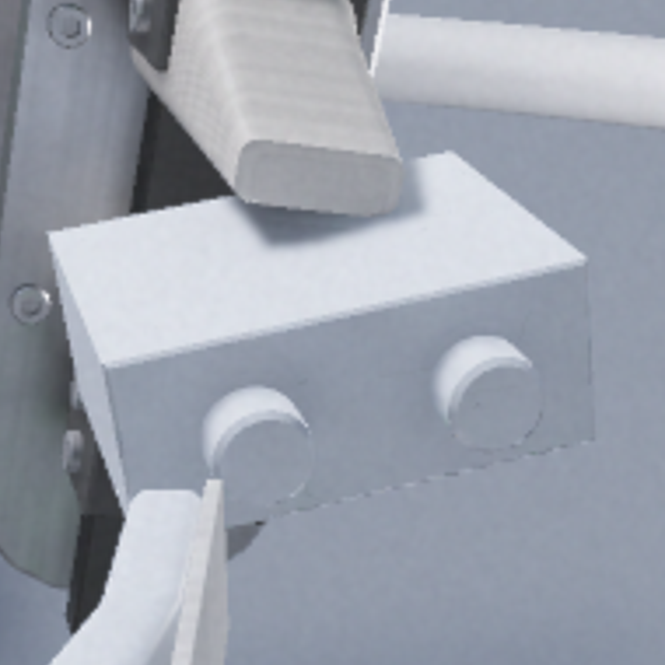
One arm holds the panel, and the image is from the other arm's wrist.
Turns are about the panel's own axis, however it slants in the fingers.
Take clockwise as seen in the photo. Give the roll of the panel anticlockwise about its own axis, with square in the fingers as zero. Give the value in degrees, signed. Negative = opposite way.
19
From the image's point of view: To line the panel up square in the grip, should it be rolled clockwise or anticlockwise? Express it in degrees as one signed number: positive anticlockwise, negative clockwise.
-19
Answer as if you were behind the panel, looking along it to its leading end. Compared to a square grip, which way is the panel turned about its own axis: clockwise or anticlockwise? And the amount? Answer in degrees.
Clockwise, 19°
